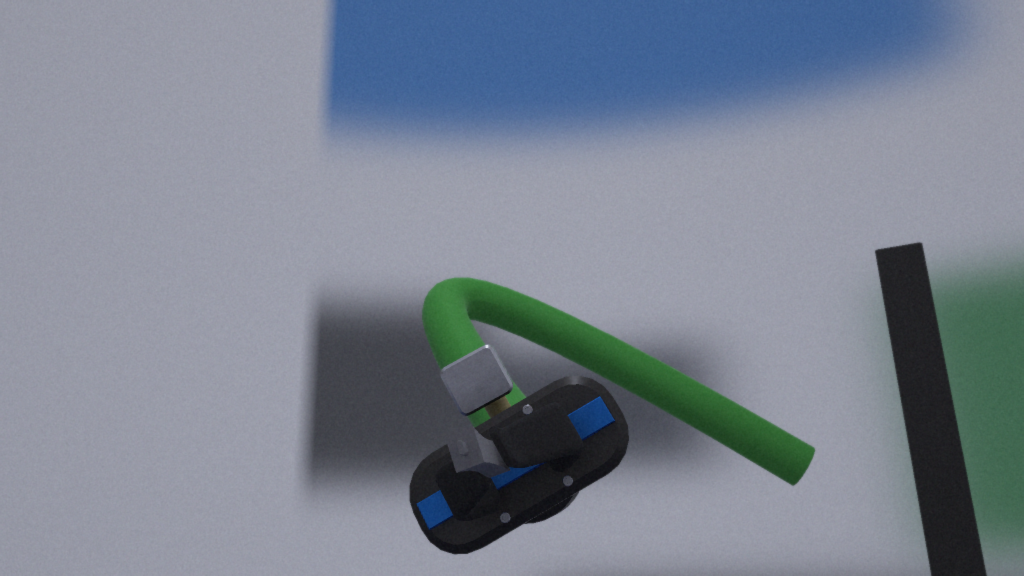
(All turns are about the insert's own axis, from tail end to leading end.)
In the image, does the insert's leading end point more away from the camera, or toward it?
Toward

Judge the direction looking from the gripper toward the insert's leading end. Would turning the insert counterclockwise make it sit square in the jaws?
No

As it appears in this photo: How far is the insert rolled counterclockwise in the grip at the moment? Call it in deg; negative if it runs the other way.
-10
